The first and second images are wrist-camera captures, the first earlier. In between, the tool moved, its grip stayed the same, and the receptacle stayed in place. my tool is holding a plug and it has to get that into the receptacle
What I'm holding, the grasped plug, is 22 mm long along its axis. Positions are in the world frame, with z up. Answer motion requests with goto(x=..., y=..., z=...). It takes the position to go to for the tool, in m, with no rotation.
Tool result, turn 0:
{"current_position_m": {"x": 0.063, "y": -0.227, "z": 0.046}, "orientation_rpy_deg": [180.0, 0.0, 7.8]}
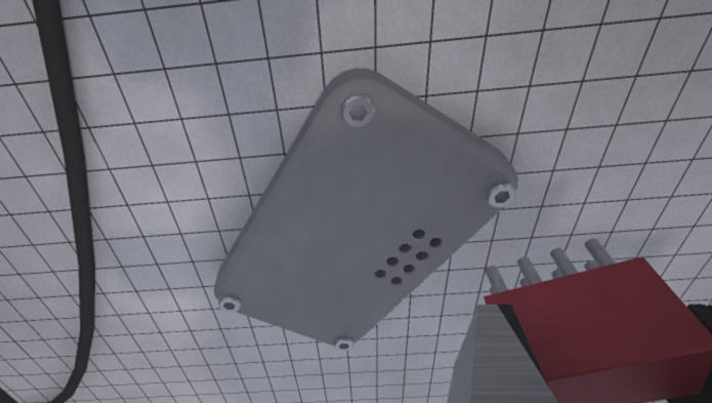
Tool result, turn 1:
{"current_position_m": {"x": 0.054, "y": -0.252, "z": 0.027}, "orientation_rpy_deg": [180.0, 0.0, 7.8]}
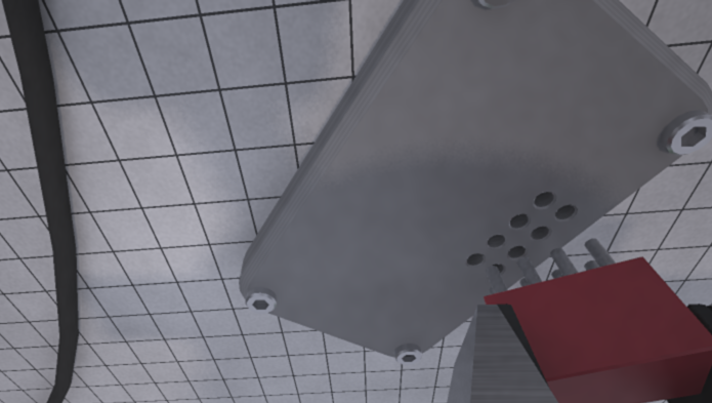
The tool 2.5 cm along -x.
goto(x=0.029, y=-0.252, z=0.027)
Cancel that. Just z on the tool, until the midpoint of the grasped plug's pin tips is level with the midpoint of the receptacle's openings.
goto(x=0.054, y=-0.252, z=0.022)
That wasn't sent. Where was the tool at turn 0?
{"x": 0.063, "y": -0.227, "z": 0.046}
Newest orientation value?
[180.0, 0.0, 7.8]
